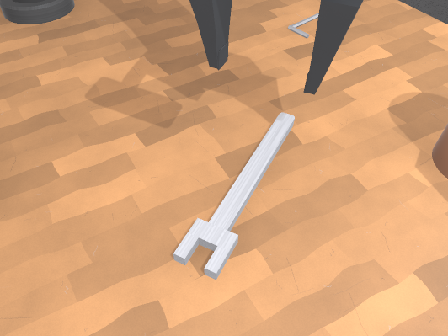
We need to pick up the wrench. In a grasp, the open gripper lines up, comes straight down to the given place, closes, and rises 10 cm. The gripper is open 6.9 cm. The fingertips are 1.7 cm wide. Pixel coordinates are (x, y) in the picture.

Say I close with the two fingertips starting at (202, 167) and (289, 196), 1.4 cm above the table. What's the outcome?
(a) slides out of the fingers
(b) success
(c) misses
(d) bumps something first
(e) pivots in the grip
c
